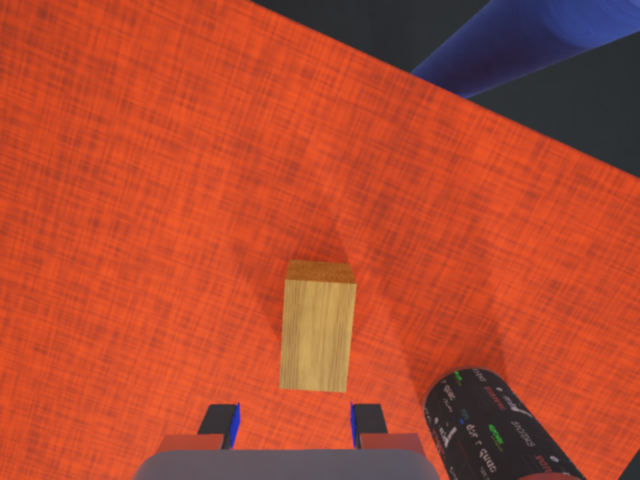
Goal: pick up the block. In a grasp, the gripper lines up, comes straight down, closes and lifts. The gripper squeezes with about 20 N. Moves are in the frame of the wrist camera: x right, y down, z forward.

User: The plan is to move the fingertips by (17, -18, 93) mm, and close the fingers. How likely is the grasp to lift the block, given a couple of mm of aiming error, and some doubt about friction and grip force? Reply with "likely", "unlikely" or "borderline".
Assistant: unlikely
